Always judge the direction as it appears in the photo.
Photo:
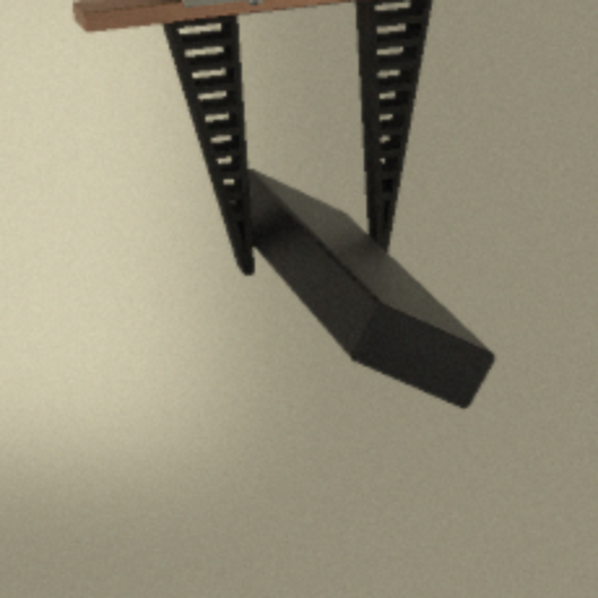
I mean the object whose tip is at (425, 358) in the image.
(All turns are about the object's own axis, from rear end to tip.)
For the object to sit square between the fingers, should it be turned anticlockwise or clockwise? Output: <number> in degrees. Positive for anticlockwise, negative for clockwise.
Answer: 32
